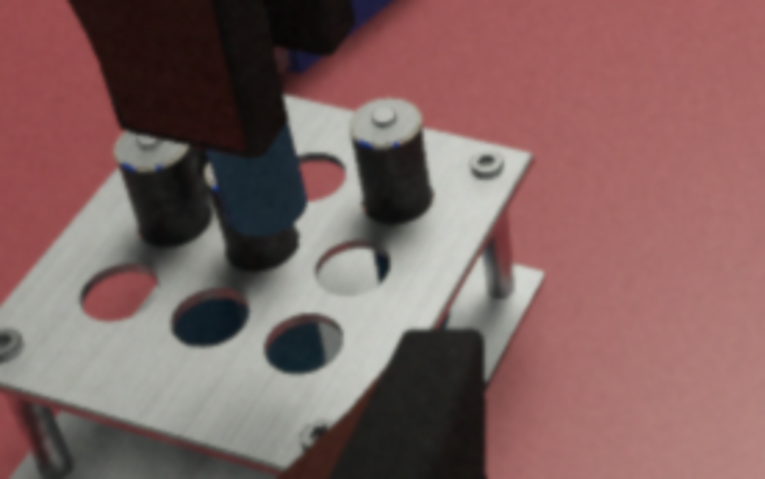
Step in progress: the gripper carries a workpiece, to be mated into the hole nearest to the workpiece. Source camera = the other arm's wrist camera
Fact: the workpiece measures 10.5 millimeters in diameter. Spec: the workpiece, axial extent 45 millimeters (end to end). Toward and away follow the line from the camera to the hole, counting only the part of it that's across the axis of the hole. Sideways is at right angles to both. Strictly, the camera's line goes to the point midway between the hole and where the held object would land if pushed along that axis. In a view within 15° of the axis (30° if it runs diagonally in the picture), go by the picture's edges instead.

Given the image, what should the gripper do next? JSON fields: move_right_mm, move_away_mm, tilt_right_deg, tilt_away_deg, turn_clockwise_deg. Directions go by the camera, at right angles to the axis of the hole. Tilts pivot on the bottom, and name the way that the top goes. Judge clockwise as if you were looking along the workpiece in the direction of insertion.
{"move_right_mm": 0.4, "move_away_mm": -0.6, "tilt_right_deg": 1, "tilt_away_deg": -2, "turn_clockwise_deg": 0}

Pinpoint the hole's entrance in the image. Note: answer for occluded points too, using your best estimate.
[303, 343]

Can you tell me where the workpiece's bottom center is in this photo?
[267, 209]

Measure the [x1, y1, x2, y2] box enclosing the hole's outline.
[263, 312, 344, 375]

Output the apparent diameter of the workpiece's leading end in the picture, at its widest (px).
81

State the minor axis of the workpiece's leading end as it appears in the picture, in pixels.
52

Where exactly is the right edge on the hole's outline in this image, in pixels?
[343, 332]

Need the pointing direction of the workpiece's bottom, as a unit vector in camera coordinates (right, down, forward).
[0.03, 0.76, 0.65]

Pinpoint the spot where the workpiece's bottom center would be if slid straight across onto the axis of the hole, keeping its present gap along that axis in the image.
[271, 211]
